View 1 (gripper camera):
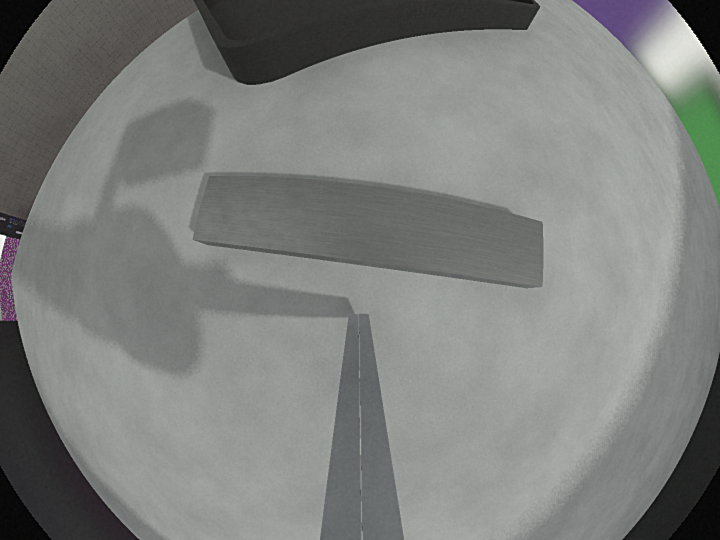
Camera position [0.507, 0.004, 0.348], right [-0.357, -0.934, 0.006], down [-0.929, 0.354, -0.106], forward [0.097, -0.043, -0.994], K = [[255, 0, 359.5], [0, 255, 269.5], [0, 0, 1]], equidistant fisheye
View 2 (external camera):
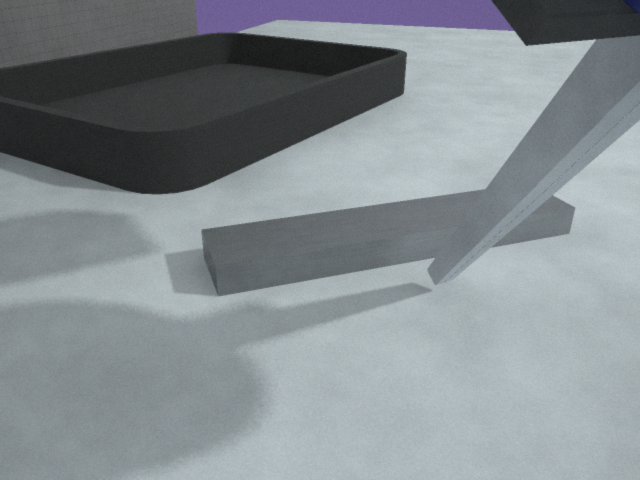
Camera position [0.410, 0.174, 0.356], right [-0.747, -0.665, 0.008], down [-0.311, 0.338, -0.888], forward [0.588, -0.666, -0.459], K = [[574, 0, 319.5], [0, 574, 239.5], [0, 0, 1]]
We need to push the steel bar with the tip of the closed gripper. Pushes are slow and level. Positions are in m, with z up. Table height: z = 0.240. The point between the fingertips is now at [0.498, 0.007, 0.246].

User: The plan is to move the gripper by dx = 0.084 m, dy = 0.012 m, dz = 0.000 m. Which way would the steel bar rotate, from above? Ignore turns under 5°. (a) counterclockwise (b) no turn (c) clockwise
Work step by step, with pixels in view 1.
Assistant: The push goes from [358, 318] to [273, 156].
In view 1, it goes mostly up.
The center of mass is at [374, 227].
The push's line passes left of the center of mass.
Pushing up, left of the center of mass, turns it clockwise.
Answer: c

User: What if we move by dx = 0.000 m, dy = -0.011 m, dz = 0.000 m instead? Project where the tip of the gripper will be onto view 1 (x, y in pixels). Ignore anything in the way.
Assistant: [383, 309]
